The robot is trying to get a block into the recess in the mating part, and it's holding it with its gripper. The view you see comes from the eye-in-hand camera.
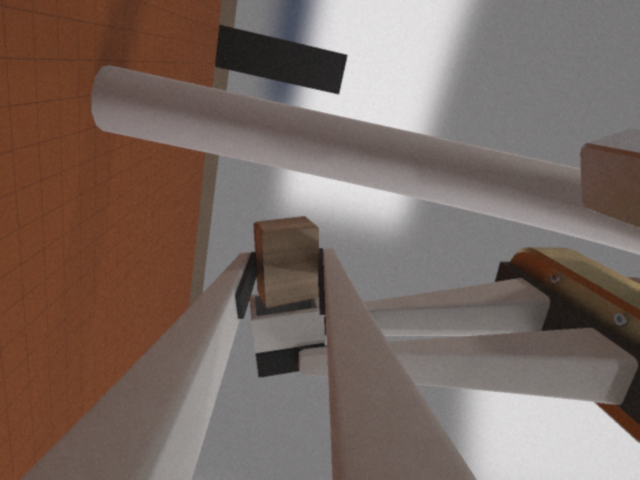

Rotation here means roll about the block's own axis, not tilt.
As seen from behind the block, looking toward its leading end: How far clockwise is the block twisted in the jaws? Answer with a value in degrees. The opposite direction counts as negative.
-21
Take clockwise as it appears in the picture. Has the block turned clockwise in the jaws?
No
